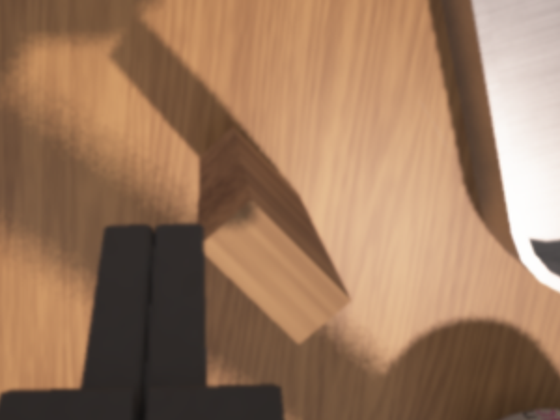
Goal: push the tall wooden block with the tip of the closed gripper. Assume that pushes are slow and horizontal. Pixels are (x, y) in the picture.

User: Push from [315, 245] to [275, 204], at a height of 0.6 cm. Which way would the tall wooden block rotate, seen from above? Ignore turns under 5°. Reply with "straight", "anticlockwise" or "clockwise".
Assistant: straight
